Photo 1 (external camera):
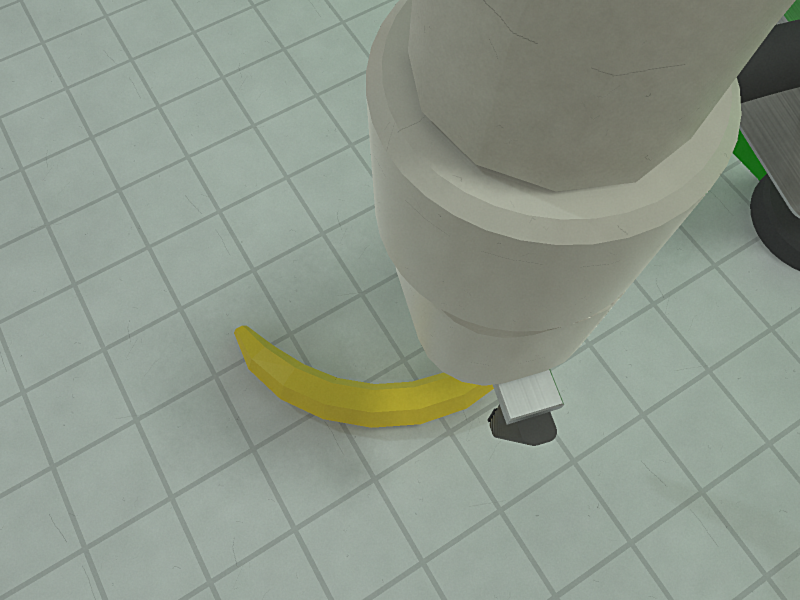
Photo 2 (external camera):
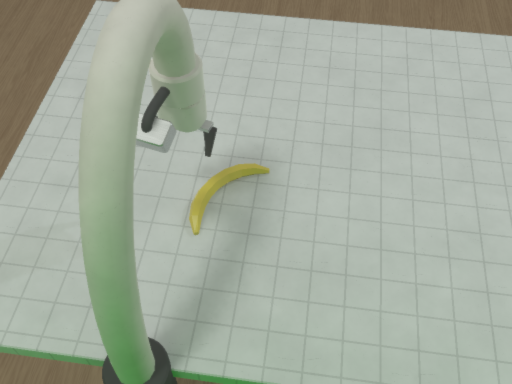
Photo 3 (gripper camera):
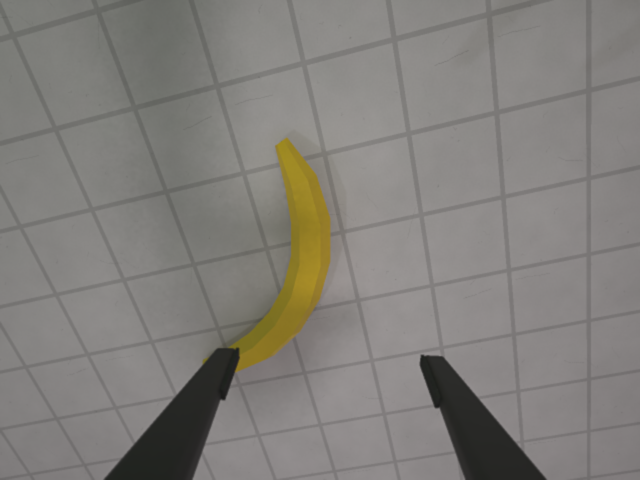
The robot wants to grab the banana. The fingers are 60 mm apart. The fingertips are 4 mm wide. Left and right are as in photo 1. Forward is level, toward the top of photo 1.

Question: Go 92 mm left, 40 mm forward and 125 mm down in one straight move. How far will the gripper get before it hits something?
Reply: About 144 mm
